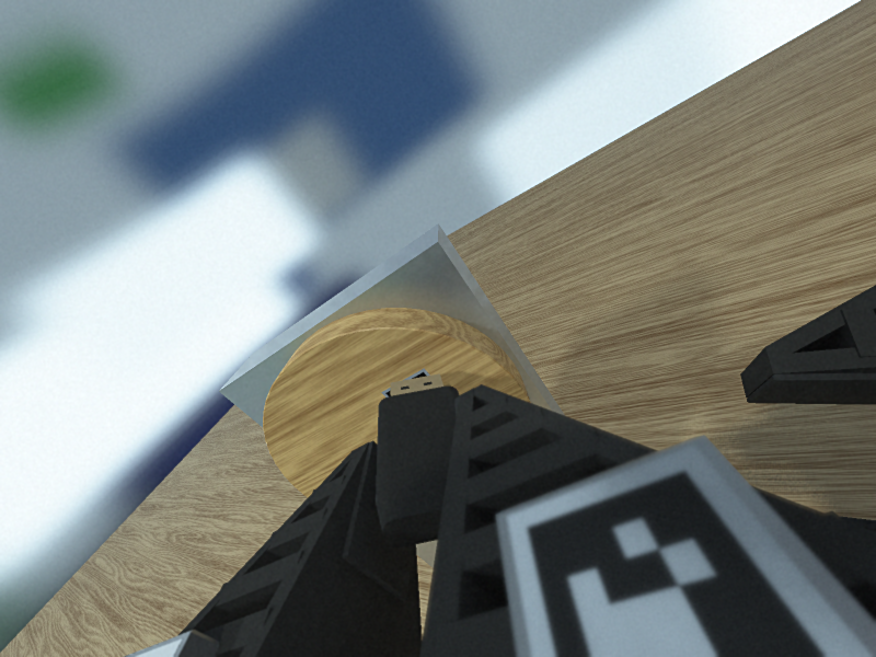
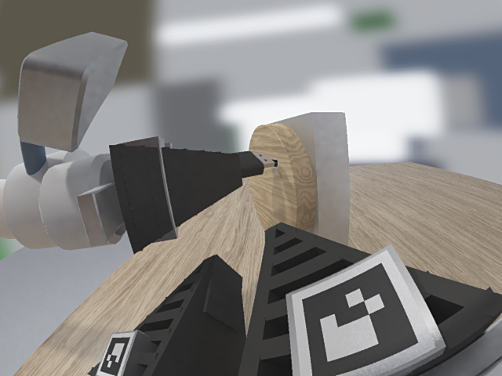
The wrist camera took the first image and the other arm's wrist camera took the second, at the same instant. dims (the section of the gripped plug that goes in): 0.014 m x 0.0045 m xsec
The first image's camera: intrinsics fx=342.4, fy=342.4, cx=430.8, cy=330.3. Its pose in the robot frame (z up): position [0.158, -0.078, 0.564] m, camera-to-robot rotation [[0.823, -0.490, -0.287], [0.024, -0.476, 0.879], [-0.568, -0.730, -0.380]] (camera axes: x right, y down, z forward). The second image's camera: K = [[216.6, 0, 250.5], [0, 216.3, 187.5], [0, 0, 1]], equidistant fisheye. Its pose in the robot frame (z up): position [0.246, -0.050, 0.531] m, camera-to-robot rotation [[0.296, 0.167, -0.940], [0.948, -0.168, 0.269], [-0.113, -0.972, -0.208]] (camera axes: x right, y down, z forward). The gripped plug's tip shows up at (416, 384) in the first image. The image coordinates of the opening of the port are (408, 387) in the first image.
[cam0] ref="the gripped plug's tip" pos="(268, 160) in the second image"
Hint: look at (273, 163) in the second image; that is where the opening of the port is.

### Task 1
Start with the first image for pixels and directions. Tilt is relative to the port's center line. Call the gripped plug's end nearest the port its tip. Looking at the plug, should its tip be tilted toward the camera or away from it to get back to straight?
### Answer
toward
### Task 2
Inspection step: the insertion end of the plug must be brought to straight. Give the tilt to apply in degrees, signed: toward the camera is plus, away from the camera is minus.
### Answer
7°
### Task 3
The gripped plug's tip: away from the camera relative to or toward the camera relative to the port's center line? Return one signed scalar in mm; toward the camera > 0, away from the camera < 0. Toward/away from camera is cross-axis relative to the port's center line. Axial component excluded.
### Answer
+5.7
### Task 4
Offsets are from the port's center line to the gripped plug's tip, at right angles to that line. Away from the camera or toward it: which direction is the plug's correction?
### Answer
Away from the camera.
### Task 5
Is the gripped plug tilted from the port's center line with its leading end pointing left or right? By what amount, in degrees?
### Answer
left, 8 degrees
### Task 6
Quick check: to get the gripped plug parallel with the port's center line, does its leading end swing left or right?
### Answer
right
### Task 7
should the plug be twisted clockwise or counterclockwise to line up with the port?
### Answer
counterclockwise
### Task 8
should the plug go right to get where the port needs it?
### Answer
no
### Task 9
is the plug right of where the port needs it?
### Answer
yes
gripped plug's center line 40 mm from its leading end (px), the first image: (435, 504)
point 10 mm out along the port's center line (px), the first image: (405, 410)
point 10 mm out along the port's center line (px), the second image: (259, 165)
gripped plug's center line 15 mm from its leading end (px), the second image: (247, 163)
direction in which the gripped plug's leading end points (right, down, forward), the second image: [0.88, -0.19, 0.44]
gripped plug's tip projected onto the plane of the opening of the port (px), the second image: (276, 159)
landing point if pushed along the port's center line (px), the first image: (417, 373)
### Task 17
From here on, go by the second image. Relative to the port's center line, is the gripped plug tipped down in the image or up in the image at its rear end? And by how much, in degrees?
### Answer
down, 1 degree
